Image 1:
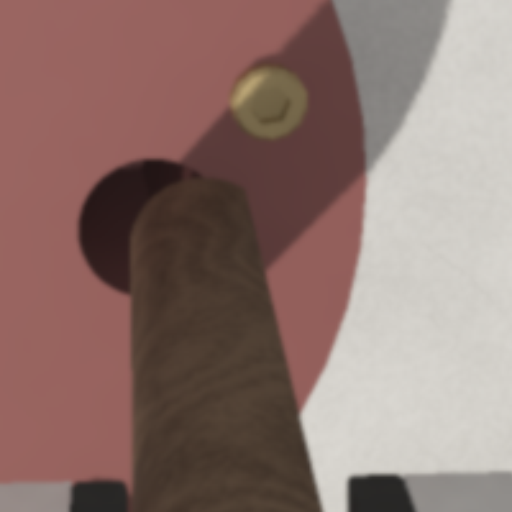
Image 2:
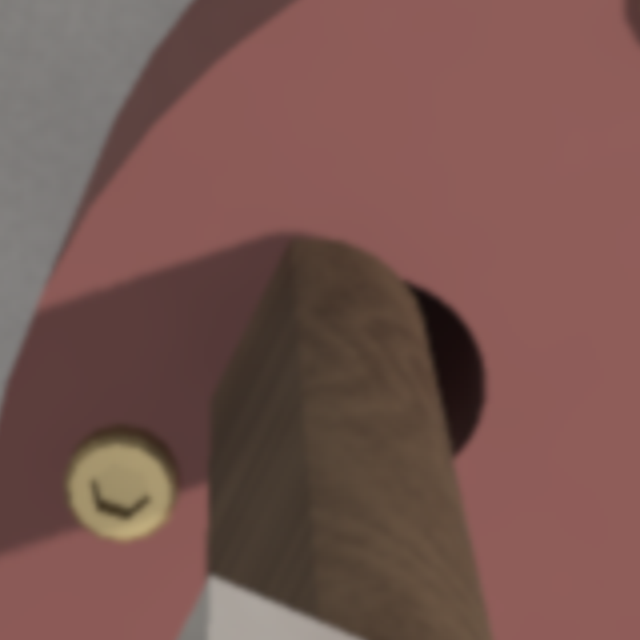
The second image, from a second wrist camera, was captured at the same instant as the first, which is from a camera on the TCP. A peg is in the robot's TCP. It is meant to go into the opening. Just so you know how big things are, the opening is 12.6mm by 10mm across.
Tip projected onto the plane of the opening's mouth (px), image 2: [310, 334]

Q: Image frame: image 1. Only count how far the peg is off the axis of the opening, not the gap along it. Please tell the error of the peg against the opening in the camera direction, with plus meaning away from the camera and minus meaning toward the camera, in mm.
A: +2 mm

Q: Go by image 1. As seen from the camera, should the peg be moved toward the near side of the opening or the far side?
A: near
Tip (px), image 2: [309, 345]
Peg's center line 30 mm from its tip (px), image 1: [230, 434]
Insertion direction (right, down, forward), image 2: [0.06, -0.21, 0.97]
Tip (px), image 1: [203, 247]
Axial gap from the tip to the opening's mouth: 2 mm
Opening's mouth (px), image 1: [152, 229]
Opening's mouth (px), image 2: [370, 384]

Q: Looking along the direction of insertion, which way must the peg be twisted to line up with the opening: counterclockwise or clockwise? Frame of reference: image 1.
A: clockwise

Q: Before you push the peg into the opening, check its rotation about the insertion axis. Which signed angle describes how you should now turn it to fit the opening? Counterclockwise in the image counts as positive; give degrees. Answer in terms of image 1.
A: -23°
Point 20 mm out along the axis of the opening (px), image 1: [174, 334]
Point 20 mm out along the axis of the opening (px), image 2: [373, 555]

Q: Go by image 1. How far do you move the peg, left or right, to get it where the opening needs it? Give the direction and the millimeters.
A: 4 mm left

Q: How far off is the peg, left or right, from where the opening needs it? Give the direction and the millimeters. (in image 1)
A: 4 mm right
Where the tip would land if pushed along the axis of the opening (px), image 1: [201, 239]

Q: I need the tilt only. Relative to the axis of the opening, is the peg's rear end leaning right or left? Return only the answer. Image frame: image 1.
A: Left

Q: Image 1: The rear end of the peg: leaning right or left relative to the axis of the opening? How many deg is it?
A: Left, 3°

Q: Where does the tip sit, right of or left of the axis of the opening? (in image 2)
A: Left

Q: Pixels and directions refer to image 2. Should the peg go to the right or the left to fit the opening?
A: It should go to the right.
